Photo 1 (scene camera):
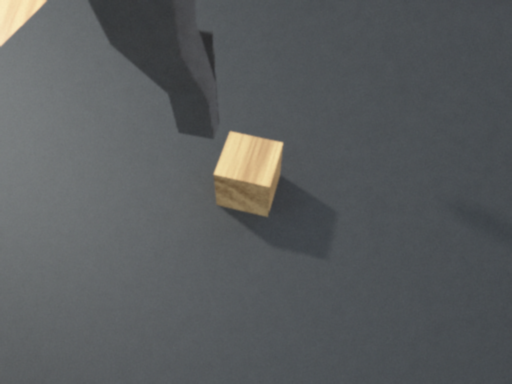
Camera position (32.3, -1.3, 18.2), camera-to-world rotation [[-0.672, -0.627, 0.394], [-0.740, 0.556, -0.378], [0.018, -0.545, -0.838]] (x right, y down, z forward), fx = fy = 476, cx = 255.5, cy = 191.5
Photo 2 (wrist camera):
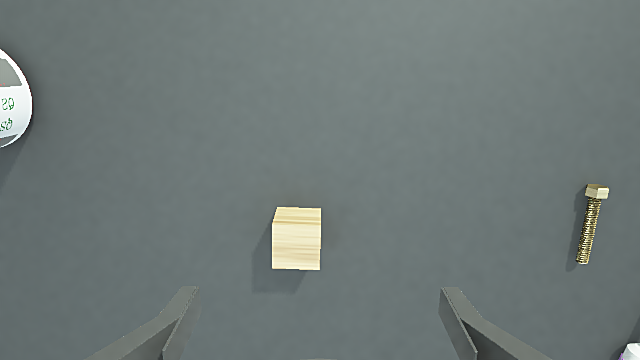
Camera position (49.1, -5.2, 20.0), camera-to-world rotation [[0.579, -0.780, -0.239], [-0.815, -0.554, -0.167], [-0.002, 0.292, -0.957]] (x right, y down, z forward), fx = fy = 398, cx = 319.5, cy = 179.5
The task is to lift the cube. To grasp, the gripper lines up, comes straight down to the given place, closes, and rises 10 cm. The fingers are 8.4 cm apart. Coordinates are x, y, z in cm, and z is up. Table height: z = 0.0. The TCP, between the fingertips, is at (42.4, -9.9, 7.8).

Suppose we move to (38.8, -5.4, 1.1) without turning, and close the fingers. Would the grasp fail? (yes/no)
yes

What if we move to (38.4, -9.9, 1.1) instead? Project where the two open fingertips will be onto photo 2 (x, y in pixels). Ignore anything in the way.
(198, 279) and (354, 280)

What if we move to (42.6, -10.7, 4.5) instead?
(240, 260) and (434, 261)
